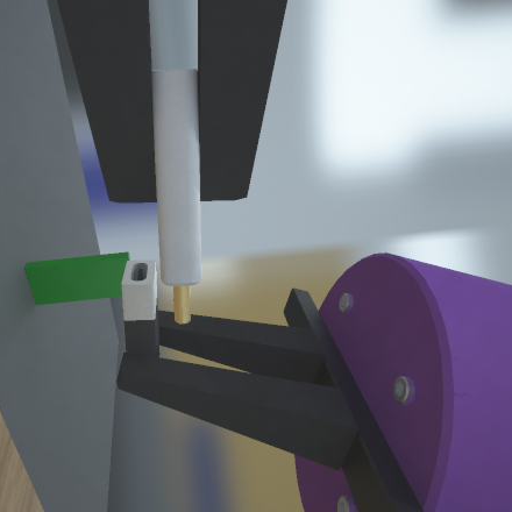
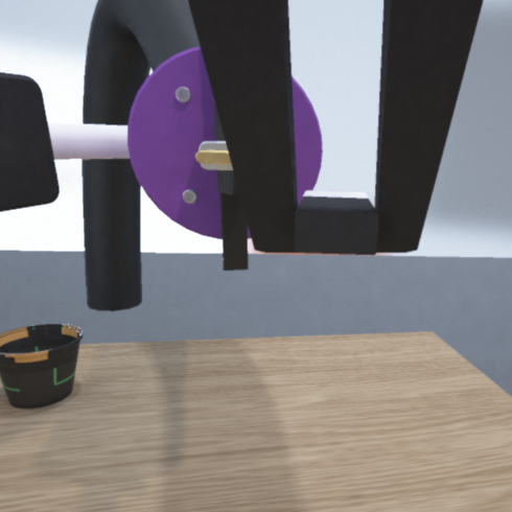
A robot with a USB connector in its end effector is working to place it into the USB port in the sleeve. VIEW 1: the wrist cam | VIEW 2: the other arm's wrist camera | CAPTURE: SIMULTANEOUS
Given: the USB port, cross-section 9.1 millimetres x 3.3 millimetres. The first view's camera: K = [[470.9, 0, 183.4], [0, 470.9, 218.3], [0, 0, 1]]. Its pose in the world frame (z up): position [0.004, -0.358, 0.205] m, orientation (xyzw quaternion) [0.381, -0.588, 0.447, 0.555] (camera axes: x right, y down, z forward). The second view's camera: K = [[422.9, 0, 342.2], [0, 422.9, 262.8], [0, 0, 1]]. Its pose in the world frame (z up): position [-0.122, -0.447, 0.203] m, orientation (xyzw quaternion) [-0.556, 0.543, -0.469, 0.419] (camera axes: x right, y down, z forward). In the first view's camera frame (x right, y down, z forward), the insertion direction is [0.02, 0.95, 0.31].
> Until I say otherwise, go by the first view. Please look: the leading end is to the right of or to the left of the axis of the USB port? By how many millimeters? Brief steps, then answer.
Leading end at (182, 311), USB port at (139, 271)
Gap along the axis ≈ 4.0 mm
Pushed straight in, it lands at (183, 333)
Its miss has a component of 40.1 px right
Scale that way ≈ 5.4 px/mm
Offset = 40.1 / 5.4 = 7.4 mm
Final answer: Right, 7.4 mm
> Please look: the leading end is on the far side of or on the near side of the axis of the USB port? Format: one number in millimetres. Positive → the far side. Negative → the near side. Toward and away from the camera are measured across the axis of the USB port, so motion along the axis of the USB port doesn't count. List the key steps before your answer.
Leading end at (182, 311), USB port at (139, 271)
Gap along the axis ≈ 4.0 mm
Pushed straight in, it lands at (183, 333)
Its miss has a component of 62.7 px to the near side
Scale that way ≈ 2.53 px/mm
Offset = 62.7 / 2.53 = 24.8 mm
Final answer: -24.8
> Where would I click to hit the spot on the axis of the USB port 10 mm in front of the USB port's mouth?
(137, 226)
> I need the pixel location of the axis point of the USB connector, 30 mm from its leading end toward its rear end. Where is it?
(175, 118)
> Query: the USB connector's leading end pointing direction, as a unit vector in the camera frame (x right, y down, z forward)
[0.03, 0.95, 0.31]
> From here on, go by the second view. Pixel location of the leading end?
(216, 157)
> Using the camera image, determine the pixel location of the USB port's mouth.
(335, 207)
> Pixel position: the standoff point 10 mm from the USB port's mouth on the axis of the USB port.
(334, 200)
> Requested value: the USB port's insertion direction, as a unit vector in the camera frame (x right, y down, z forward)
[0.02, 0.28, -0.96]
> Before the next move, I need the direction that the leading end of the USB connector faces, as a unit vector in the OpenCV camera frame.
[0.03, 0.27, -0.96]
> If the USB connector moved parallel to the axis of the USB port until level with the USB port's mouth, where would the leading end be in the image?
(210, 158)
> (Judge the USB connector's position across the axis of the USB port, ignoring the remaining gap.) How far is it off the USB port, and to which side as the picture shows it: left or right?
24.0 mm to the left
